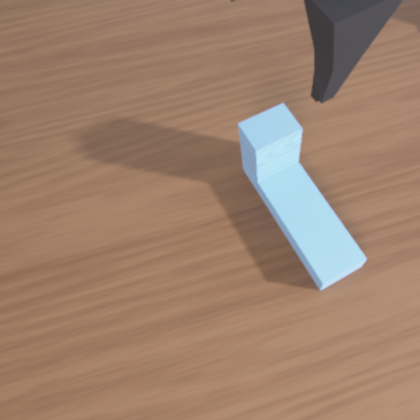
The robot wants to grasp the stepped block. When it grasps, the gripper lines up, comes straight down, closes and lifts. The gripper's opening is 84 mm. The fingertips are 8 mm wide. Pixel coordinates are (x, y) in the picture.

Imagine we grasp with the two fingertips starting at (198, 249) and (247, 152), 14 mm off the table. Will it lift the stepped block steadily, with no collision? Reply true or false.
false
